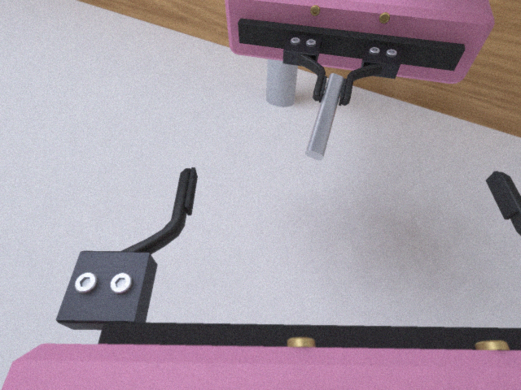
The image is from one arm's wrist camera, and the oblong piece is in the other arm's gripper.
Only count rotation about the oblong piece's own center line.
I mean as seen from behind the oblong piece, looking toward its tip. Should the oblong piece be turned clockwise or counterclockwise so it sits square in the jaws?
Clockwise

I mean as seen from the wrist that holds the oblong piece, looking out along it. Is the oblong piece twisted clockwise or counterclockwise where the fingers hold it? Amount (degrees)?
Counterclockwise, 14°

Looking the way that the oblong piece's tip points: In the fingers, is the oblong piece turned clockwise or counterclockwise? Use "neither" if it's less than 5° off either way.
Counterclockwise
